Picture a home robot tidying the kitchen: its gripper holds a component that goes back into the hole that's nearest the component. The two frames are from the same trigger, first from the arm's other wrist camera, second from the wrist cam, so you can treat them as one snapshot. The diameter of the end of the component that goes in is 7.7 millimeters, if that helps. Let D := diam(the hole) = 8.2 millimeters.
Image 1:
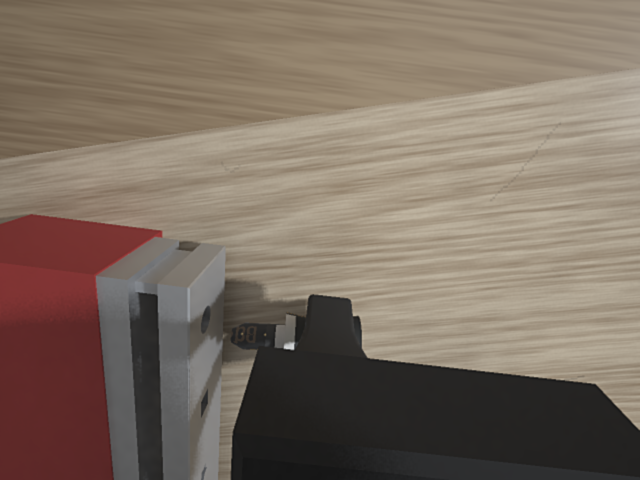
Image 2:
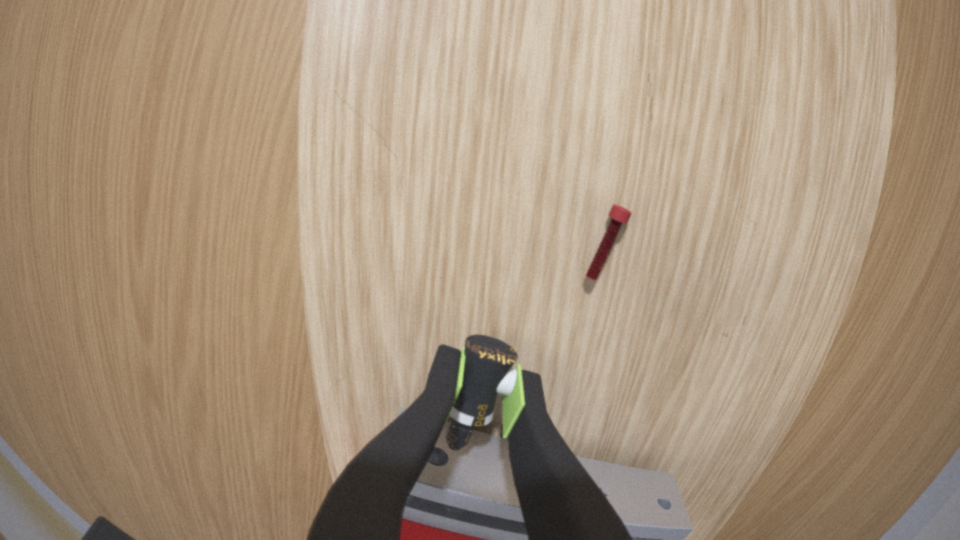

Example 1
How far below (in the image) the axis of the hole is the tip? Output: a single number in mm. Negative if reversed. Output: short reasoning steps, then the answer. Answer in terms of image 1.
Tip at [232, 335], hole at [205, 319]
Gap along the axis ≈ 8.1 mm
Pushed straight in, it lands at [204, 331]
Its miss has a component of 12.3 px down in the image
Scale that way ≈ 3.54 px/mm
Offset = 12.3 / 3.54 = 3.5 mm
Final answer: 3.5
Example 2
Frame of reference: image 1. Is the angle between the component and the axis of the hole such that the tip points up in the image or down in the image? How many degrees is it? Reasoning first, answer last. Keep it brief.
Tip at [232, 335]
10 mm back along its center line: [266, 337]
If it were straight, that would be at [265, 339]
The difference has a component of 2.8 px up in the image
At about 3.53 px/mm, that's 2.8 / 3.53 = 0.8 mm
Its tail end leans asin(0.8 / 10) = 5° that way, so its tip points down in the image
Final answer: Down, 5 degrees
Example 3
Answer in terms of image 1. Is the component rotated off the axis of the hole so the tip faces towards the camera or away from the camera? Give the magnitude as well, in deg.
Towards, 3 degrees
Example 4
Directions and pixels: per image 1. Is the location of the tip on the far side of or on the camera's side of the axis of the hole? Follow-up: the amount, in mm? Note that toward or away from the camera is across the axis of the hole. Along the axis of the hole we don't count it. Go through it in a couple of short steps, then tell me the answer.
Image 1: tip at [232, 335], hole at [205, 319]
Image 2: tip at [454, 446], hole at [436, 456]
Let g be the gap along the axis, d the offset away from image 1's camera, and s the offset downward in image 1
s ≈ 3.5 mm
In image 1 it looks 8.1 mm out along the axis: 0.96 g + 0.27 d = 8.1
In image 2 it looks 5.3 mm out along the axis: 0.68 g + 0.67 d - 0.3 s = 5.3
Solving: g = 8.1 mm, d = 1.3 mm
Final answer: Far side, 1.3 mm
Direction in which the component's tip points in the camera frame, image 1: [-1.00, -0.06, -0.06]
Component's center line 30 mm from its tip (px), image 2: [483, 369]
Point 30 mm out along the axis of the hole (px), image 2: [465, 391]
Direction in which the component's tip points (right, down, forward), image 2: [-0.30, 0.91, 0.27]
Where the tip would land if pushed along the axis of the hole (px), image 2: [446, 461]
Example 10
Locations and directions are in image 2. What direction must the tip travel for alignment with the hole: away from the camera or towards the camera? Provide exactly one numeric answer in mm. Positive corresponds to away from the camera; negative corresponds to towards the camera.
0.2
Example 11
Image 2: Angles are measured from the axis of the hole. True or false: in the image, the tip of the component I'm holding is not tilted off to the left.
True
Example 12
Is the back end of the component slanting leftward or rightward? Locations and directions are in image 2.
It slants leftward.
